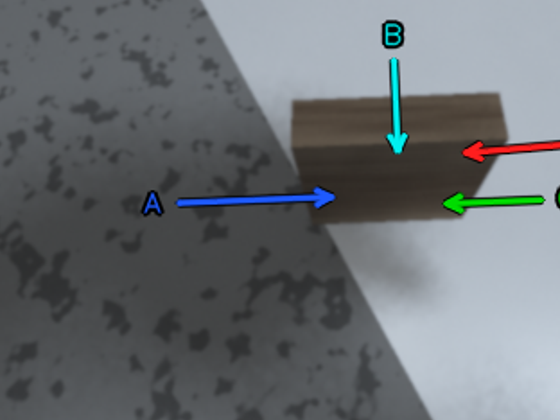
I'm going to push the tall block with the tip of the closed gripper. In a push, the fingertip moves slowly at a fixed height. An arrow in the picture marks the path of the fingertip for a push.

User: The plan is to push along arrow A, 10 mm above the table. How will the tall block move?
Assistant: It slides along with almost no turn.
